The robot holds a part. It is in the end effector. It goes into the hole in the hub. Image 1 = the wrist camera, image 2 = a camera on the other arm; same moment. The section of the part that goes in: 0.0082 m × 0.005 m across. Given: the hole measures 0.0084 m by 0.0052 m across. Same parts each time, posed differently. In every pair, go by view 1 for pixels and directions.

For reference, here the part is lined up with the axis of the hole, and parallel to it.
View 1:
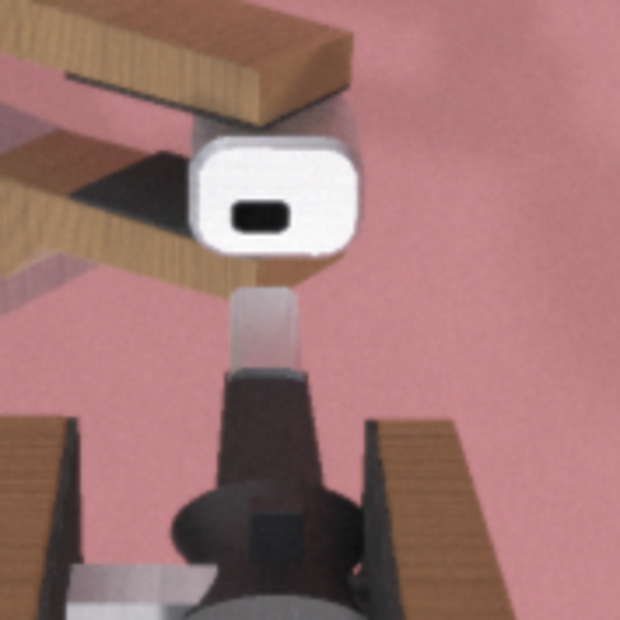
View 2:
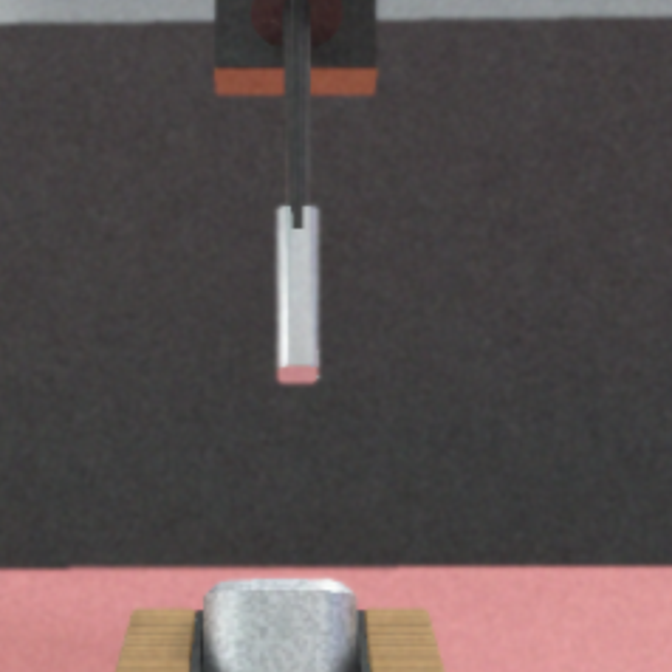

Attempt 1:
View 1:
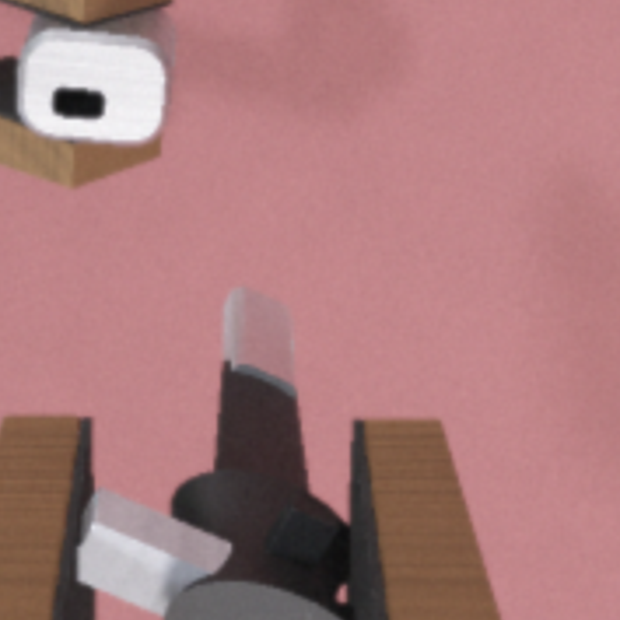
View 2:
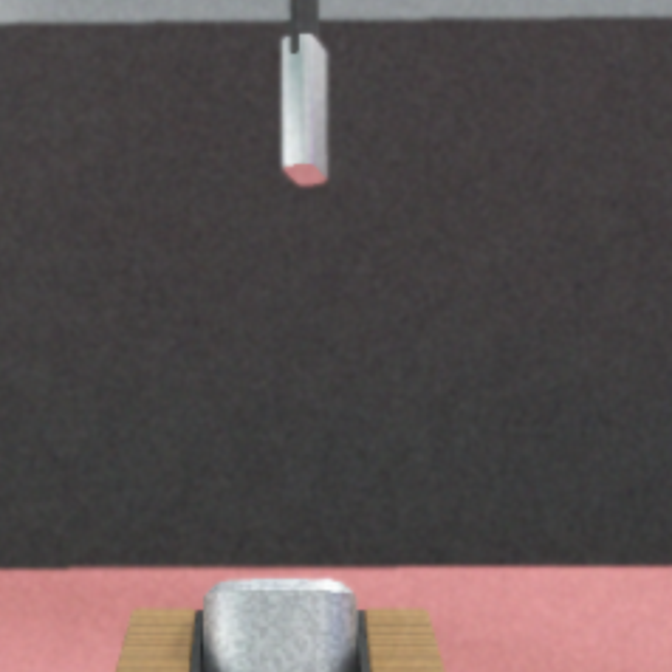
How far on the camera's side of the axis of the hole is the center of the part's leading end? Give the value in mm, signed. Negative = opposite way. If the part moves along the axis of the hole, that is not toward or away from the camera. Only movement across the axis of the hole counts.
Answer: -1

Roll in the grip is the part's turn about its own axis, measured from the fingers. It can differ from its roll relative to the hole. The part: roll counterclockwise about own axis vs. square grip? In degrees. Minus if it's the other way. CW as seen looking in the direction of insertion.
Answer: -26.7

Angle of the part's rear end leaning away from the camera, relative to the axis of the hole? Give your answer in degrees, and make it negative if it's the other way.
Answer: 0.0

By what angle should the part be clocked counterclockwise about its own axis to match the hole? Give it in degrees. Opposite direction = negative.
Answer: 21.8
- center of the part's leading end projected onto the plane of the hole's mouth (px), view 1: (250, 128)

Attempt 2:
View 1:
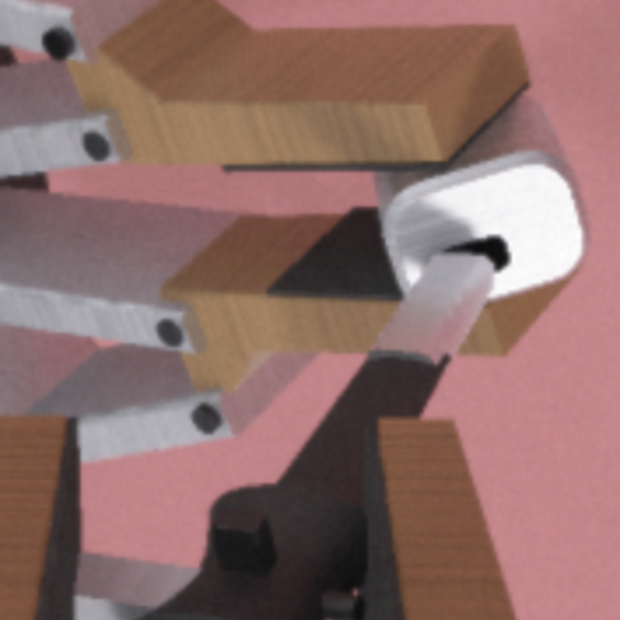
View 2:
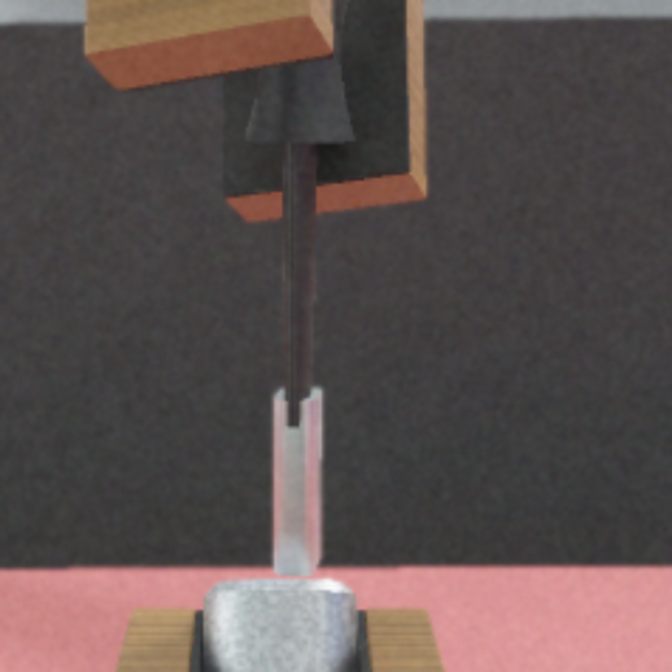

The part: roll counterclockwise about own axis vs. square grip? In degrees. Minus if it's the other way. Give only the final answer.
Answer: 13.4

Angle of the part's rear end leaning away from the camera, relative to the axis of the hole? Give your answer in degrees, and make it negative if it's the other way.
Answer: 1.0

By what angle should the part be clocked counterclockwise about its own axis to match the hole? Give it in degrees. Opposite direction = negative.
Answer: 7.9
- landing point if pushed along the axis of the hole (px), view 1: (460, 262)

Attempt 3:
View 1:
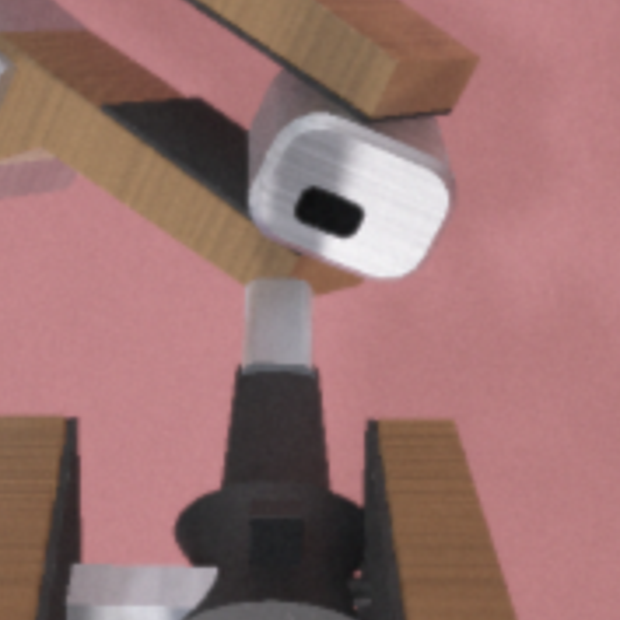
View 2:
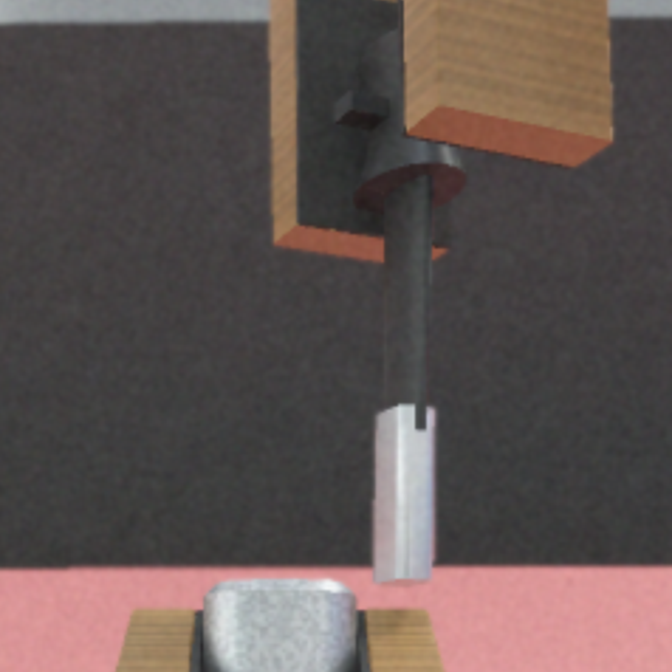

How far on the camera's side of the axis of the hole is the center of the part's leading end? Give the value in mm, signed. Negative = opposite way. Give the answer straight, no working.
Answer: -10

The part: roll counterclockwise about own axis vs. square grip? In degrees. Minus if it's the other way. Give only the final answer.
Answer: 0.0

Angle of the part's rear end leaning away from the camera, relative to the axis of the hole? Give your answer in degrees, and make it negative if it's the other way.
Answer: 1.3

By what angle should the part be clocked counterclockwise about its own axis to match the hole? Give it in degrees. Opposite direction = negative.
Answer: -23.4
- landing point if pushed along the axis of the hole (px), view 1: (278, 294)
